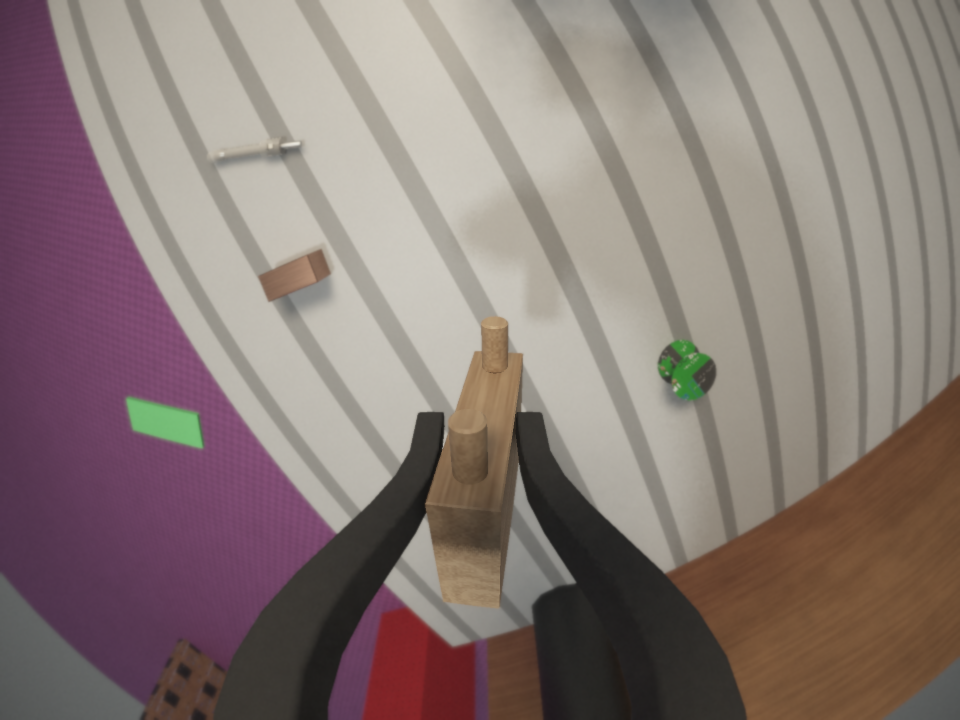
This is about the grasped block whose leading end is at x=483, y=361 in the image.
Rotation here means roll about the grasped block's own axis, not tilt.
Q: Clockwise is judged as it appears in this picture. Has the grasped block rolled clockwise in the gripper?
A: yes
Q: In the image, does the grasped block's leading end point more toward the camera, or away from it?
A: toward
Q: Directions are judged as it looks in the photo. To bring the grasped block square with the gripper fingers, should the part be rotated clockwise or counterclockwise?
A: counterclockwise
